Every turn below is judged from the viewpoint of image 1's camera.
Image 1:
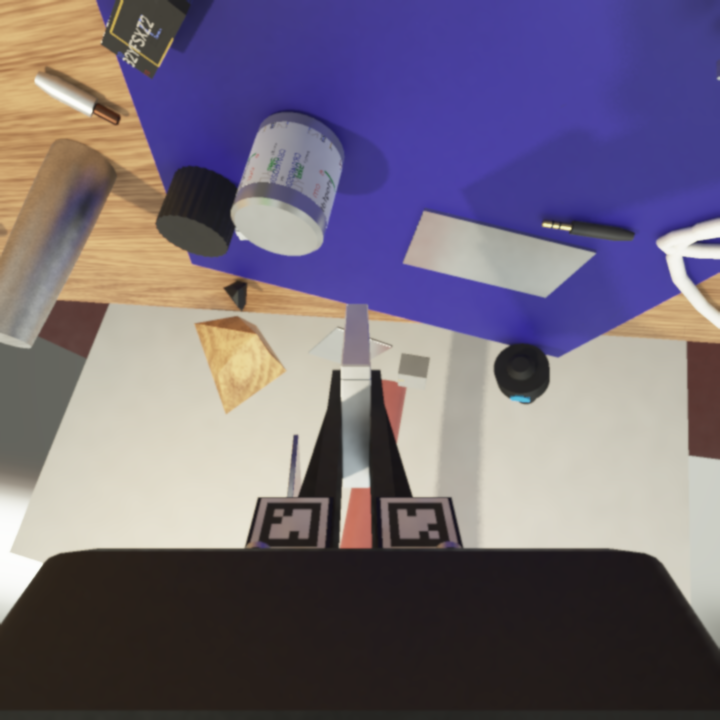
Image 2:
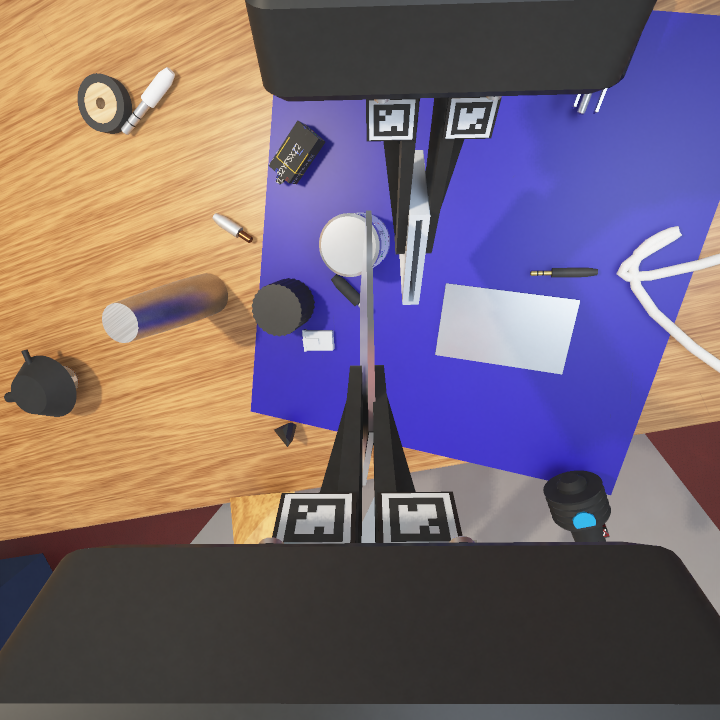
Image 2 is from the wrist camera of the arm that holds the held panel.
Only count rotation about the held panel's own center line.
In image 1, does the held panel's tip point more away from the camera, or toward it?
toward
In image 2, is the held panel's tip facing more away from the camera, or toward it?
away
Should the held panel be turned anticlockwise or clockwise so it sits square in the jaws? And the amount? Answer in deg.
clockwise, 4 degrees
